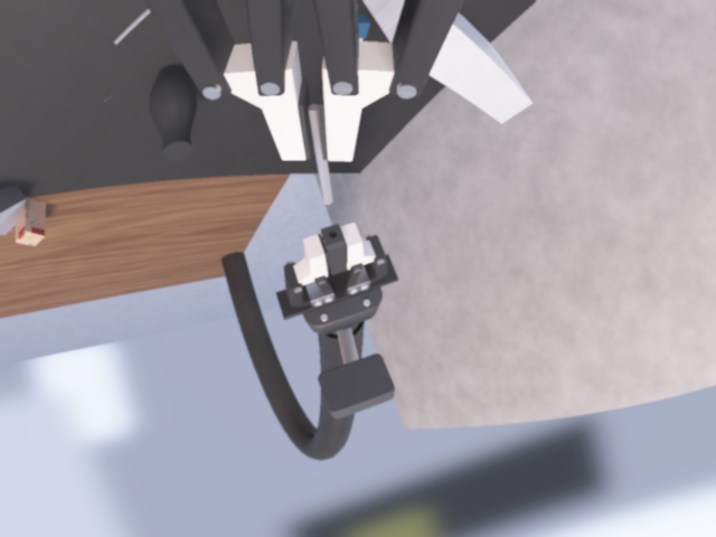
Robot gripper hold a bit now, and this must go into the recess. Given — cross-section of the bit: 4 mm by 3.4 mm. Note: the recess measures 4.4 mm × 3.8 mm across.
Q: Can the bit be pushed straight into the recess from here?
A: Yes. It's lined up and straight, so guide it straight in.

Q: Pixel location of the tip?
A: (327, 201)

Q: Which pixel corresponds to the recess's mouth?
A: (332, 234)

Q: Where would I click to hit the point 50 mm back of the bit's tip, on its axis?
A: (314, 110)

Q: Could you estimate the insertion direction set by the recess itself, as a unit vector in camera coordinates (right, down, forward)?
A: [0.00, 0.38, 0.92]

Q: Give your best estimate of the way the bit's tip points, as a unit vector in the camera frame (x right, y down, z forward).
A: [0.01, 0.39, 0.92]

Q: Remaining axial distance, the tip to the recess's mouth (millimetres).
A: 29.1 mm

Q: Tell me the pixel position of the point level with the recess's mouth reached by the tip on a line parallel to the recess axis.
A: (332, 234)

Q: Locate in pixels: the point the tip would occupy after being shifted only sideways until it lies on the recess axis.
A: (328, 201)

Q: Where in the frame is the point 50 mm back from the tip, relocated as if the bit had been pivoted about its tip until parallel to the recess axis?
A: (316, 111)

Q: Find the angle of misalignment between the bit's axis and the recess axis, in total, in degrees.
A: 1°
